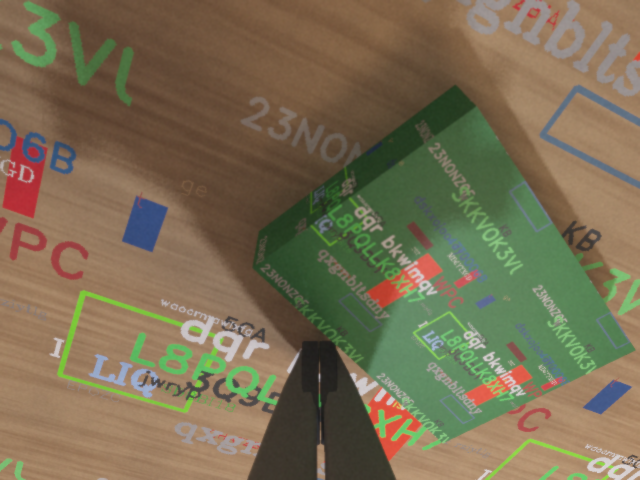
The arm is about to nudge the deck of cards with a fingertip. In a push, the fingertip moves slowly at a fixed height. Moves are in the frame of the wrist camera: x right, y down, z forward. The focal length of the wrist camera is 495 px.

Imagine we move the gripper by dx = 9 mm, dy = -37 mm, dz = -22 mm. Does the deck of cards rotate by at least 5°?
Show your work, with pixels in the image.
The push goes from [319, 360] to [349, 251].
In the image, it goes mostly up.
The center of mass is at [448, 291]. Projected to the push's height, it's at [444, 282].
The push's line passes left of the center of mass.
Pushing up, left of the center of mass, turns it clockwise.
Answer: Yes

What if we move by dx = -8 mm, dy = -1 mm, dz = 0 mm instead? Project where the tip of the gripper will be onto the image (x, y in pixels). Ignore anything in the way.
[293, 359]

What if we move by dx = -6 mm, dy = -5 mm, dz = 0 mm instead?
[300, 346]
